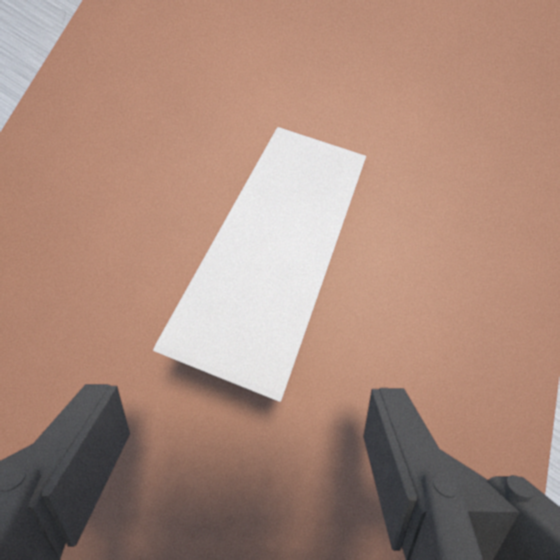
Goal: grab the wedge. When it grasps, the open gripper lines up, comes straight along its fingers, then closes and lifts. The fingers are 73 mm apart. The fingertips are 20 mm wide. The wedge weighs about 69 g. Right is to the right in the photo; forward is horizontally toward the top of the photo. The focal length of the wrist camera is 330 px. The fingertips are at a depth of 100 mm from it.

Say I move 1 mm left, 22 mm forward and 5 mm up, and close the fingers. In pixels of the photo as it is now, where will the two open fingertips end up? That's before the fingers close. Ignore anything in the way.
(121, 336) and (362, 338)

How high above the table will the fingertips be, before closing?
35 mm

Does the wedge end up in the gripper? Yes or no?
No

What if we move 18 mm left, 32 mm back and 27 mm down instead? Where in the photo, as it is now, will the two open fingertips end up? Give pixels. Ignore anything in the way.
(99, 493) and (303, 495)
